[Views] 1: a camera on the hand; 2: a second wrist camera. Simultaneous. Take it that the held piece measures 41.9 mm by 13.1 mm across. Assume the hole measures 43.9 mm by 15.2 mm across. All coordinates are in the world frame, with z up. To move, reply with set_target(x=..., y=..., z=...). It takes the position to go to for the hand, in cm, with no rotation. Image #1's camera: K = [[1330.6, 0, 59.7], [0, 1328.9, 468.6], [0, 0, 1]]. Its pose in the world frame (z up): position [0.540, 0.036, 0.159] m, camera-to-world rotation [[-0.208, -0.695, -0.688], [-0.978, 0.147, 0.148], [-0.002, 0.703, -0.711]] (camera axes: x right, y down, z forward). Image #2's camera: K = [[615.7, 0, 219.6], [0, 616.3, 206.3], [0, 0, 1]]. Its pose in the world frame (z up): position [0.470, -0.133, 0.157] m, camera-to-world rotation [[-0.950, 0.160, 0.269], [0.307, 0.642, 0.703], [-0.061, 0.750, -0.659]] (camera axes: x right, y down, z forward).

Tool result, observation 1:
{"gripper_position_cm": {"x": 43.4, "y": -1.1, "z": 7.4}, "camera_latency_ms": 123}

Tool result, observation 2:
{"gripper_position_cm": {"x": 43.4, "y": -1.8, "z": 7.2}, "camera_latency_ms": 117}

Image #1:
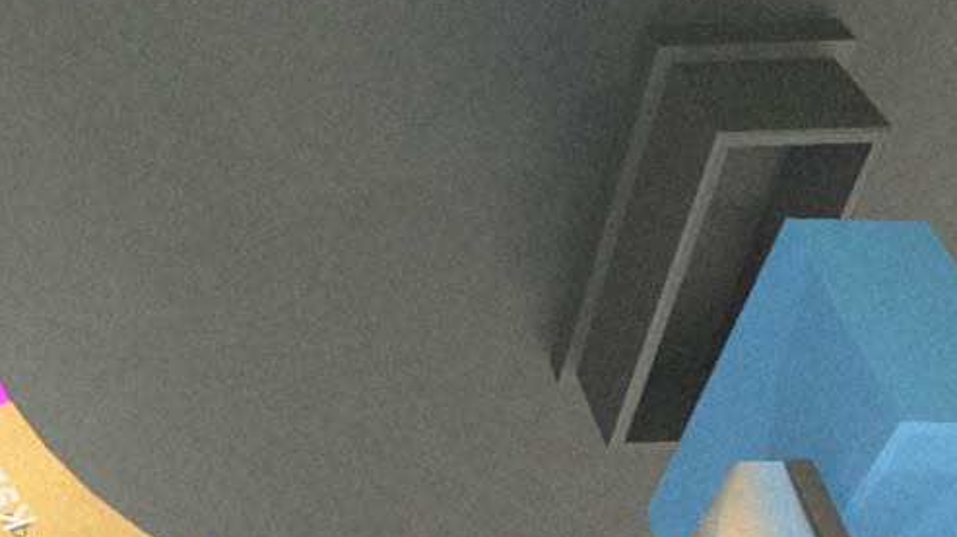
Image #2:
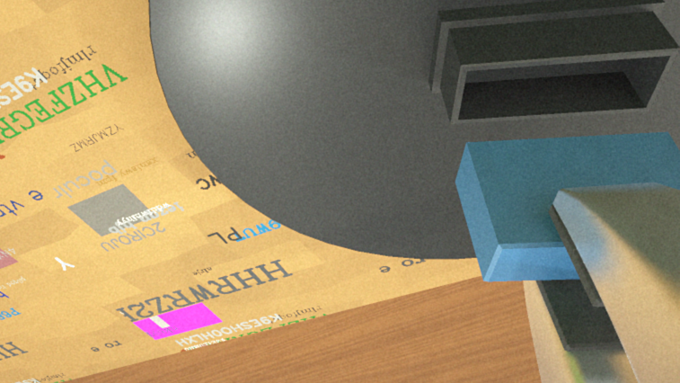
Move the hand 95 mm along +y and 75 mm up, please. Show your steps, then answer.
Now at {"x": 43.4, "y": -1.8, "z": 7.2}
Move by {"x": 0.0, "y": 9.5, "z": 7.5}
x: 43.4 + 0.0 = 43.4
y: -1.8 + 9.5 = 7.7
z: 7.2 + 7.5 = 14.7
So: set_target(x=43.4, y=7.7, z=14.7)
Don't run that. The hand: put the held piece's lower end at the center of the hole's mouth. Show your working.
Now at {"x": 43.4, "y": -1.8, "z": 7.2}
Move by {"x": -0.5, "y": -0.3, "z": -1.8}
x: 43.4 - 0.5 = 42.9
y: -1.8 - 0.3 = -2.1
z: 7.2 - 1.8 = 5.4
So: set_target(x=42.9, y=-2.1, z=5.4)
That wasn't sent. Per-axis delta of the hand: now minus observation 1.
{"x": 0.0, "y": -0.7, "z": -0.2}
